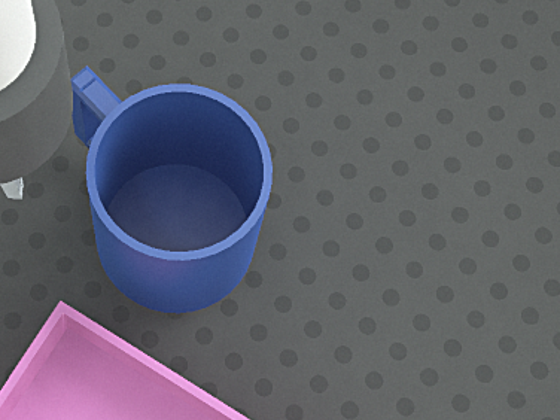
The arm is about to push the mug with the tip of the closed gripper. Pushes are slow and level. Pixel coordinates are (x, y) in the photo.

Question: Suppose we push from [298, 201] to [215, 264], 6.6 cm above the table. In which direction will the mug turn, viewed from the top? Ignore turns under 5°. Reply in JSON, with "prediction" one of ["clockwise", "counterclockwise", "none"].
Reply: {"prediction": "clockwise"}
